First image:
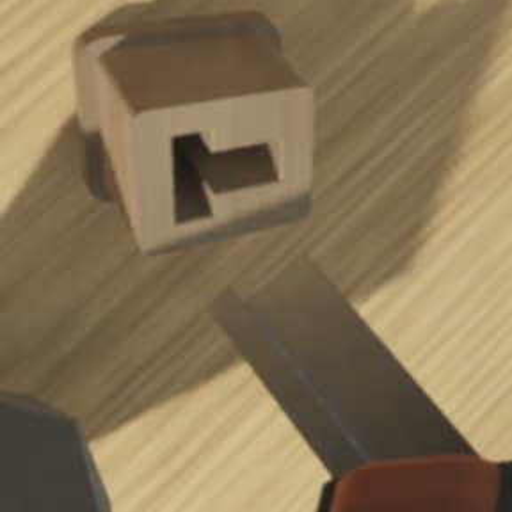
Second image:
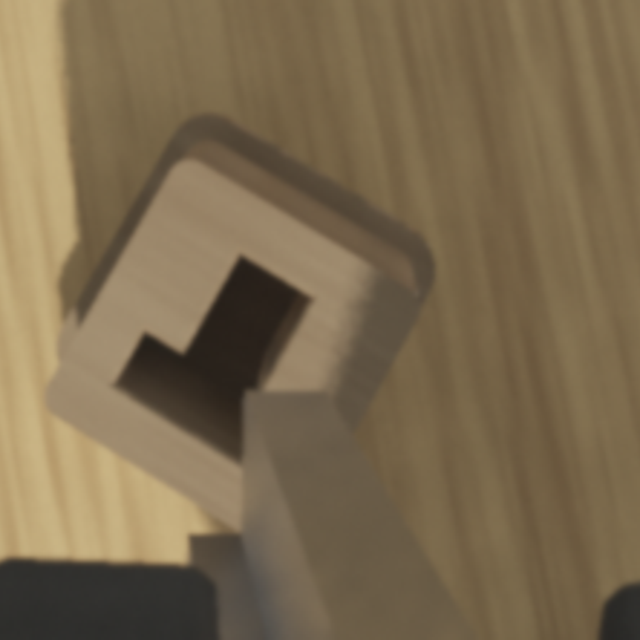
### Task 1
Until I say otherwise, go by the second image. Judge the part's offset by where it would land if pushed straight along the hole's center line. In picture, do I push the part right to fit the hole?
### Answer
No
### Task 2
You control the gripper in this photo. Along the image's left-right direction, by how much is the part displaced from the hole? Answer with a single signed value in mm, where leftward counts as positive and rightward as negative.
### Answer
-4.6 mm
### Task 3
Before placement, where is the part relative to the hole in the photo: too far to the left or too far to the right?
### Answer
It's too far to the right.
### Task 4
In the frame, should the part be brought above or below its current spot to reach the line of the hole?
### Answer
Above
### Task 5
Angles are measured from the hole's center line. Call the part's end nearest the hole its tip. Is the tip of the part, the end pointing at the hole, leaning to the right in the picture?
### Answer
No
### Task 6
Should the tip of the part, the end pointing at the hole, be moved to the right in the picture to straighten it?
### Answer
Yes
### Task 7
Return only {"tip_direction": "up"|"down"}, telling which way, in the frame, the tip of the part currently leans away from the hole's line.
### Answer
{"tip_direction": "down"}
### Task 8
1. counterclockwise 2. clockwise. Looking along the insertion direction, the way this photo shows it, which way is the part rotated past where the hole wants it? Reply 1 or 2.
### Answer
1
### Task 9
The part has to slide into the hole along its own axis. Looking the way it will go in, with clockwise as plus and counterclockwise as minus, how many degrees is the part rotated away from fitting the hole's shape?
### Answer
-29°
